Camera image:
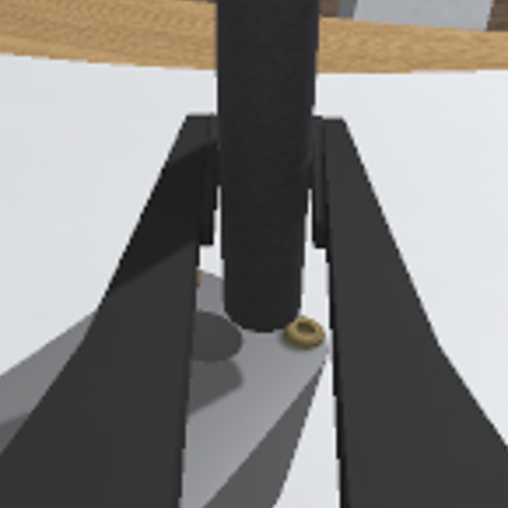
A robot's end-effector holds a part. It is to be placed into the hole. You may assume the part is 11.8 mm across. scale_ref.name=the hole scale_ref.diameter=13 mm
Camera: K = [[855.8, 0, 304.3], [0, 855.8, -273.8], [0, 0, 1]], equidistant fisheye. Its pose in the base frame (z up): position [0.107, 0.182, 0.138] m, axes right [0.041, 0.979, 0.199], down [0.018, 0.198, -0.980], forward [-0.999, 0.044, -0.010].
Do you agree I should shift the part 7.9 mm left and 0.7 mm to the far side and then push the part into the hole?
No. Tilt the part's top 8° right and 17° to the far side, pivoting on its tip. Then make that move, and slide it straight in.

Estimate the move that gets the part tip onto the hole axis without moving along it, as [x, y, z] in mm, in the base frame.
[-1.6, -7.8, 0.0]

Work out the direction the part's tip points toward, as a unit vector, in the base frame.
[-0.27, 0.16, -0.95]

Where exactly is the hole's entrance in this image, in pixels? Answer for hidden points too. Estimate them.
[202, 335]

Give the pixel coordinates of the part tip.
[262, 306]

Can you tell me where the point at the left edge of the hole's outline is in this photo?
[162, 325]

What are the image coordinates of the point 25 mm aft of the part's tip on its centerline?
[263, 205]

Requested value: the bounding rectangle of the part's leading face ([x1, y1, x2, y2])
[231, 283, 293, 330]

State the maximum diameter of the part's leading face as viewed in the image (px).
62

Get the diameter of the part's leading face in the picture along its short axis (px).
47

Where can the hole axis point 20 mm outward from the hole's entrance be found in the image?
[222, 242]

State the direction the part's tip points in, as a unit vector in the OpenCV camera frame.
[-0.04, 0.96, 0.29]

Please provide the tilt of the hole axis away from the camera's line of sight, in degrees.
48

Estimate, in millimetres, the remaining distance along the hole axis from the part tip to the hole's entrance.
9.7 mm

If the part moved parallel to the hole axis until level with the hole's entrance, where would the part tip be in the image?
[251, 349]

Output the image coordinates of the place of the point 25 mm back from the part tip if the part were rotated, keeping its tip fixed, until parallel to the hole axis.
[294, 177]

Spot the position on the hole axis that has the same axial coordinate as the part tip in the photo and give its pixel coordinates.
[211, 292]

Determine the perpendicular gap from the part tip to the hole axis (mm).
8.0
